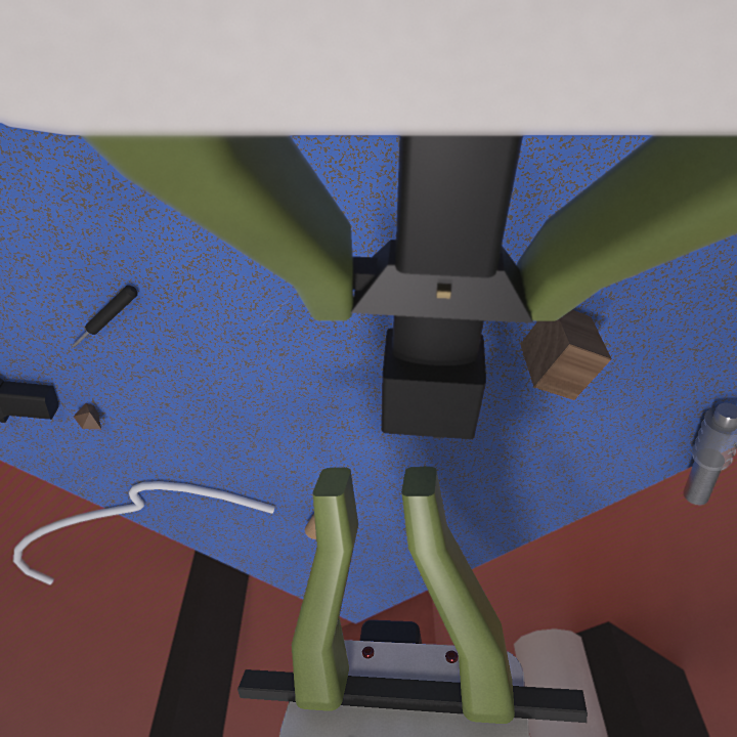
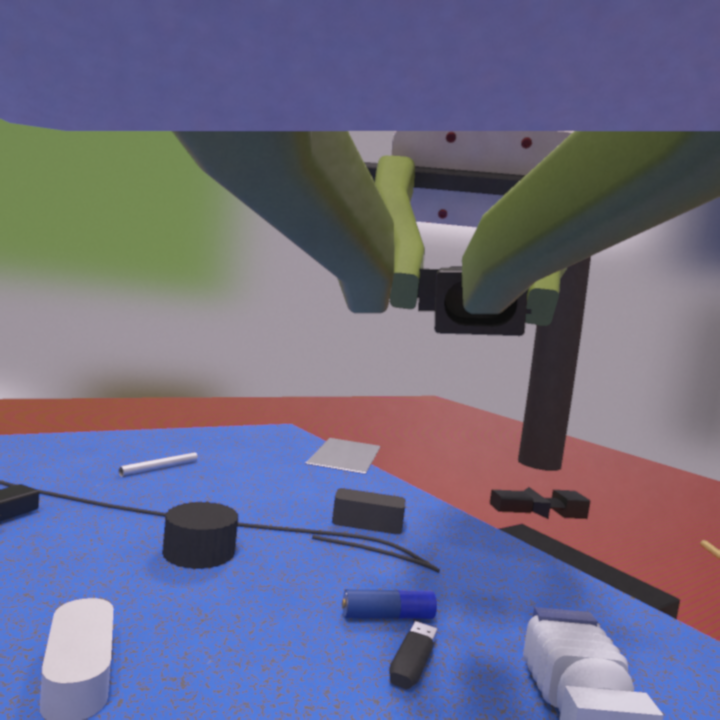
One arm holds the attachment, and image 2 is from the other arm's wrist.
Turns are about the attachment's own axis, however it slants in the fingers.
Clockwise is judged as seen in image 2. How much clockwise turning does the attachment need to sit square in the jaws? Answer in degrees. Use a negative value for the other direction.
5
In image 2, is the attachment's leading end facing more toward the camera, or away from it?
toward
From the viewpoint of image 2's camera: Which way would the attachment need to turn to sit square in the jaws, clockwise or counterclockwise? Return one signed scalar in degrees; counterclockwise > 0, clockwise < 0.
-5
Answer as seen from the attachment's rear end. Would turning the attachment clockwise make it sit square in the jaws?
no
